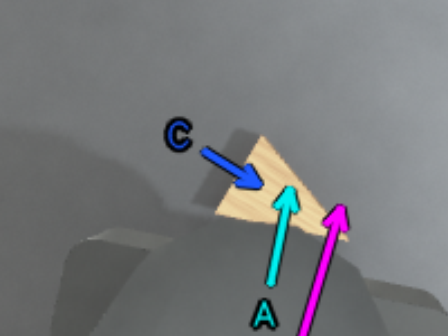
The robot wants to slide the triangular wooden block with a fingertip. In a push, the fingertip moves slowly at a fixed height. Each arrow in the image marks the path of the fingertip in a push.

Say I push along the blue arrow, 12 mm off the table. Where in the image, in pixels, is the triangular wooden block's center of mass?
(276, 195)

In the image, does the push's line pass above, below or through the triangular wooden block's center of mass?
Through it

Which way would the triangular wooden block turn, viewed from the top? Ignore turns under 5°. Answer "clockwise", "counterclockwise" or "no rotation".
no rotation
